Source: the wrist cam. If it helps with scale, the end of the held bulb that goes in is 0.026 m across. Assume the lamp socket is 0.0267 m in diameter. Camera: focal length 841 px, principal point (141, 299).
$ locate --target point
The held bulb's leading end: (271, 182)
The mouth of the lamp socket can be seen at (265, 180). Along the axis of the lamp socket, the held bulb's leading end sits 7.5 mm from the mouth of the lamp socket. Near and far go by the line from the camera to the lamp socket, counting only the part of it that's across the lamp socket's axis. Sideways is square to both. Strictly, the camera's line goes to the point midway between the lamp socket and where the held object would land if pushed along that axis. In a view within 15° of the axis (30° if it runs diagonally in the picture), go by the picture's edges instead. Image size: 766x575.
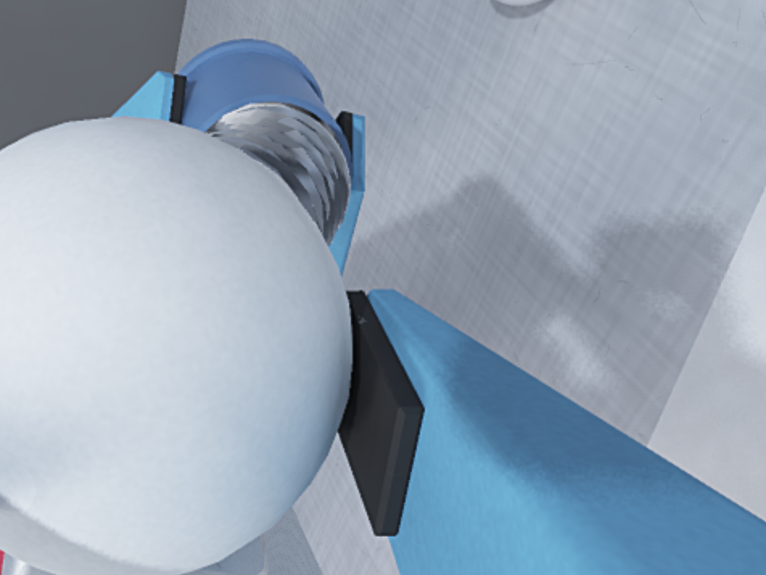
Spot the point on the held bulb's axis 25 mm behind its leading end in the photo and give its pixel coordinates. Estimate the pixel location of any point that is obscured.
(218, 240)
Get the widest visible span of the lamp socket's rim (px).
163
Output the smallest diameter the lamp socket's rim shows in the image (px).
146
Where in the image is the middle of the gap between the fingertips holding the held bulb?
(121, 351)
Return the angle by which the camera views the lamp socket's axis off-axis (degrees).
24
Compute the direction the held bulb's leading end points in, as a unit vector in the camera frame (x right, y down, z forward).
[0.41, -0.42, 0.81]
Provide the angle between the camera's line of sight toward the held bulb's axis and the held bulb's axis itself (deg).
24
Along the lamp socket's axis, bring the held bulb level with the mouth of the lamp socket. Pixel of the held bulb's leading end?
(264, 165)
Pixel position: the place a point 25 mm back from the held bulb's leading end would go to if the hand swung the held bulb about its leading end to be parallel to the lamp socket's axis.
(302, 255)
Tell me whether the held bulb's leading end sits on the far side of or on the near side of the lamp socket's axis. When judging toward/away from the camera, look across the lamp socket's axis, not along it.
near side
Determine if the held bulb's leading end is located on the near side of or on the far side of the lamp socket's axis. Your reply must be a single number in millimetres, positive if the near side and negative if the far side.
2.5
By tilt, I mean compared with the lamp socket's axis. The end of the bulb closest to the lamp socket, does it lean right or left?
It leans right.
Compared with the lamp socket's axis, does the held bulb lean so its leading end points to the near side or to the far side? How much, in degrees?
14° to the far side
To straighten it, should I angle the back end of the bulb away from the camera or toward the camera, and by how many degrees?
Away from the camera, 14 degrees
